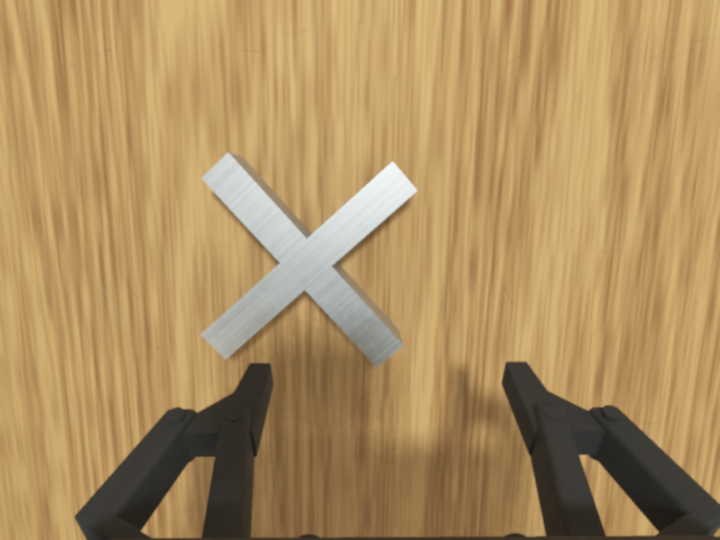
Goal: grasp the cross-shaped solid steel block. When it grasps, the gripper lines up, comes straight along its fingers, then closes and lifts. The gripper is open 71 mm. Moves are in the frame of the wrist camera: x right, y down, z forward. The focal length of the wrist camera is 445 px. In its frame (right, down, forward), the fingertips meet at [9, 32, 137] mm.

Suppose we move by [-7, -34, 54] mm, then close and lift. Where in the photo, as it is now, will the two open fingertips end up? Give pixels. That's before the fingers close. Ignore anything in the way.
[281, 266] and [446, 265]

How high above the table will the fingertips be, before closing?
9 mm

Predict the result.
A finger hits the cross-shaped solid steel block on the way in.
